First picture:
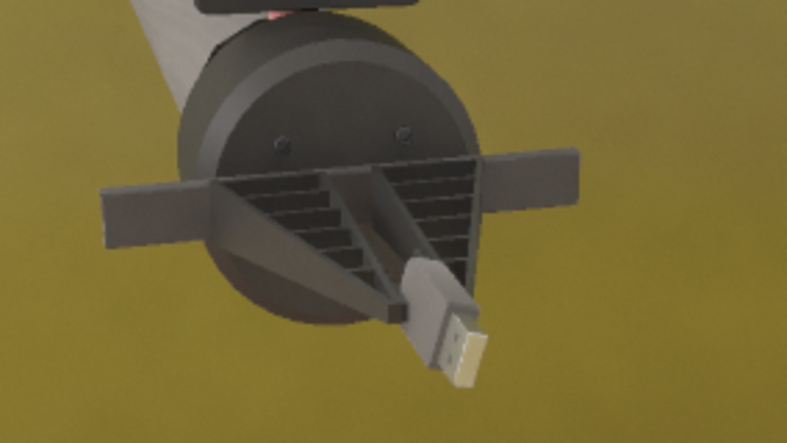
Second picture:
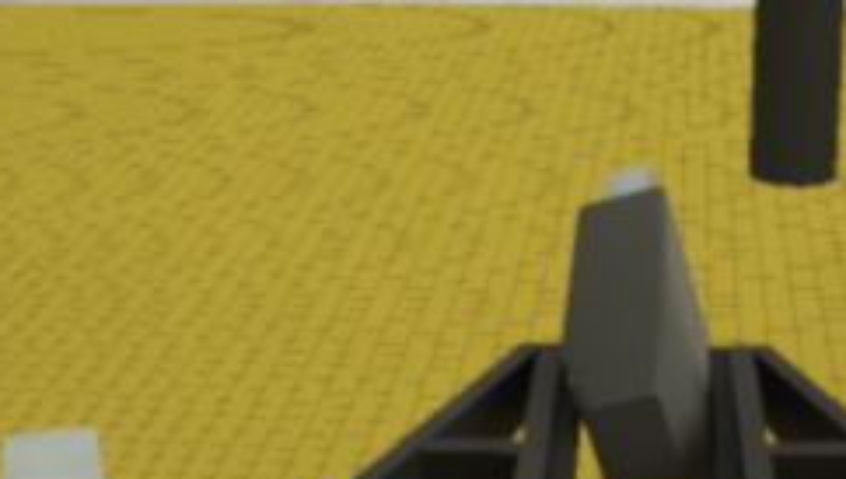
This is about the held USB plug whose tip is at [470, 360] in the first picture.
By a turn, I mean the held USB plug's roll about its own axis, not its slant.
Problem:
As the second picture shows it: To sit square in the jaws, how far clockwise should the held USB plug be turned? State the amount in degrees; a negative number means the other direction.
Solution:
16
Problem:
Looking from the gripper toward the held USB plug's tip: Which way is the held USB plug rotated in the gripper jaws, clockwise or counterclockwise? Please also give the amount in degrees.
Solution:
Counterclockwise, 16 degrees
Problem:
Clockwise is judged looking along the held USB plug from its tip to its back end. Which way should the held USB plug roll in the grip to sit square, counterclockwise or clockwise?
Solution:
Counterclockwise
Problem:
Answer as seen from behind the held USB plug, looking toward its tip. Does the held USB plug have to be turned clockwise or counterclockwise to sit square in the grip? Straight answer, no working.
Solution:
Clockwise
